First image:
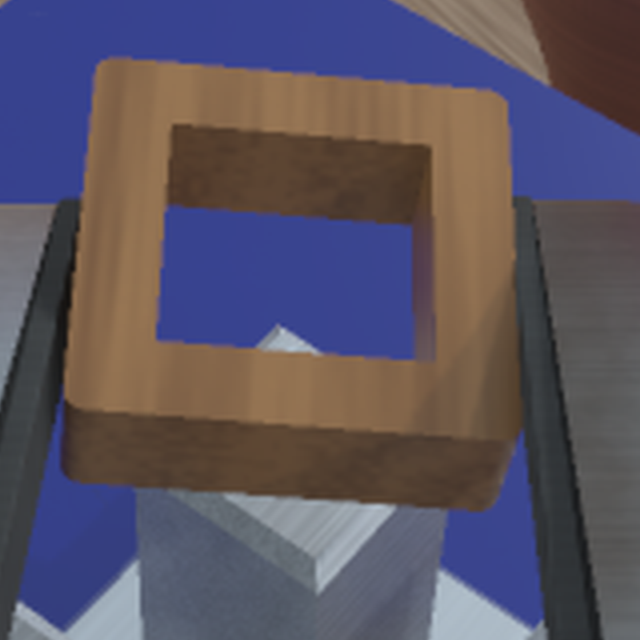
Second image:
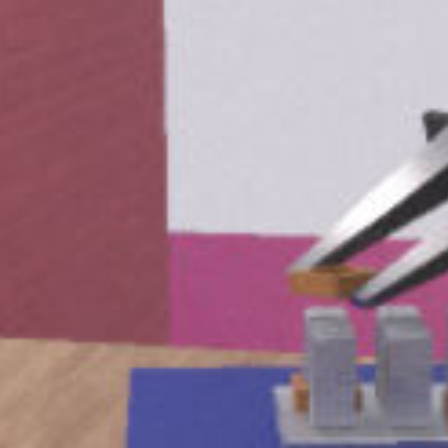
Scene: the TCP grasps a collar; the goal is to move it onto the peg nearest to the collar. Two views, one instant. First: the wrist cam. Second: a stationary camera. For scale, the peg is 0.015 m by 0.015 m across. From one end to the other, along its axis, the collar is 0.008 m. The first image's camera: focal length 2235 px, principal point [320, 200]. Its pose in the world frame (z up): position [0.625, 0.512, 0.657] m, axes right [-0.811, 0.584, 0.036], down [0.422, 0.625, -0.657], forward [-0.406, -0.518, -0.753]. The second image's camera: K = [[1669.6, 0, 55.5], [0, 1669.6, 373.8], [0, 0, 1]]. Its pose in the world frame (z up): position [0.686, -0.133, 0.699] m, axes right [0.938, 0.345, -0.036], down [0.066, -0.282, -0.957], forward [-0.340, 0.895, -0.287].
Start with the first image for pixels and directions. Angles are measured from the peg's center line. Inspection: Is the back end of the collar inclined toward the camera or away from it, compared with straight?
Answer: The back end is inclined 3° toward the camera.

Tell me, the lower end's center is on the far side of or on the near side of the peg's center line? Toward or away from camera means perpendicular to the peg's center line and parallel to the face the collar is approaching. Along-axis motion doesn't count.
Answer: near side

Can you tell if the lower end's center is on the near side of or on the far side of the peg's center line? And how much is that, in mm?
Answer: near side, 1 mm

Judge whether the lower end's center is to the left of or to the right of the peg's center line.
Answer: left

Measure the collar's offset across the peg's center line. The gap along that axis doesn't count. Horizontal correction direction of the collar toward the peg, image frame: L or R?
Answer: R

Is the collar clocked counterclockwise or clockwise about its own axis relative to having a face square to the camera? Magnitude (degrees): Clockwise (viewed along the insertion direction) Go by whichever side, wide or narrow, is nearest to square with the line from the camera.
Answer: counterclockwise, 7 degrees

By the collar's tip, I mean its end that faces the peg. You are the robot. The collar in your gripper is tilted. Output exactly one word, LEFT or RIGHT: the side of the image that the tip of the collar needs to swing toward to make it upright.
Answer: RIGHT
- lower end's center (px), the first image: [285, 318]
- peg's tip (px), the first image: [297, 442]
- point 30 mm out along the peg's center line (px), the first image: [312, 126]
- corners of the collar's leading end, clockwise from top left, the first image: [92, 139], [484, 172], [498, 515], [57, 484]
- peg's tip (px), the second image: [333, 330]
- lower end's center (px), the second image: [338, 292]
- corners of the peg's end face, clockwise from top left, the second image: [314, 326], [349, 325], [352, 334], [317, 335]
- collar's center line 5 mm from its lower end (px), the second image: [338, 278]
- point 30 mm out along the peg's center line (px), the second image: [334, 249]
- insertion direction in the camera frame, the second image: [0.04, 0.96, 0.29]
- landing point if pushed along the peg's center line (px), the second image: [337, 330]
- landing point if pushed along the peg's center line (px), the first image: [279, 453]
